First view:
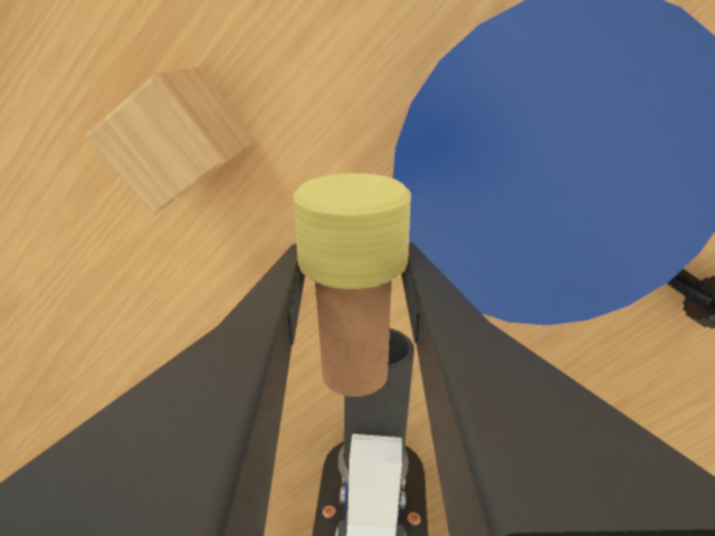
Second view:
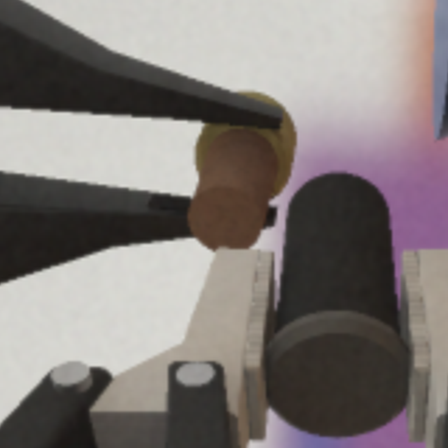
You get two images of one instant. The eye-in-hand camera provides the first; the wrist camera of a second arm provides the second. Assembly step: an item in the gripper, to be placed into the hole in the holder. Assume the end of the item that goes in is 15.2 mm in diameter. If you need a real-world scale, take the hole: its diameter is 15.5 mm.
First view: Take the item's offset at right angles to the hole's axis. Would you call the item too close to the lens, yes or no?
Yes
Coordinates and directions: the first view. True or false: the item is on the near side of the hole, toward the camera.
True
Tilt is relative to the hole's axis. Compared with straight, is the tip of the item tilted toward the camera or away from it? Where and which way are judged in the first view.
The tip is tilted 2° toward the camera.
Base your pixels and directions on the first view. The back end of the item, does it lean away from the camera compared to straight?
Yes
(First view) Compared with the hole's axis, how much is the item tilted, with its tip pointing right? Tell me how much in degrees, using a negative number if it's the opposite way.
2
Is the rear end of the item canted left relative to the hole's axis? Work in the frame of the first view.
yes
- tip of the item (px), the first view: (354, 374)
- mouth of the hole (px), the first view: (379, 345)
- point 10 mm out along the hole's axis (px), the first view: (381, 314)
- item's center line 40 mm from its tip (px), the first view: (352, 201)
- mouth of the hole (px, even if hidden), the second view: (338, 219)
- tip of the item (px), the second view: (225, 221)
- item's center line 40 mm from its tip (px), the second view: (249, 139)
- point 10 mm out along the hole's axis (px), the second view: (338, 192)
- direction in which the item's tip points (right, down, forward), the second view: [-0.04, 0.62, -0.79]
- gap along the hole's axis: 8.4 mm
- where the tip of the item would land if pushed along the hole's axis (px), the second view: (220, 243)
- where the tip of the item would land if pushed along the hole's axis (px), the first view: (354, 402)
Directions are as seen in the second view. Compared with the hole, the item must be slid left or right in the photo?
Right
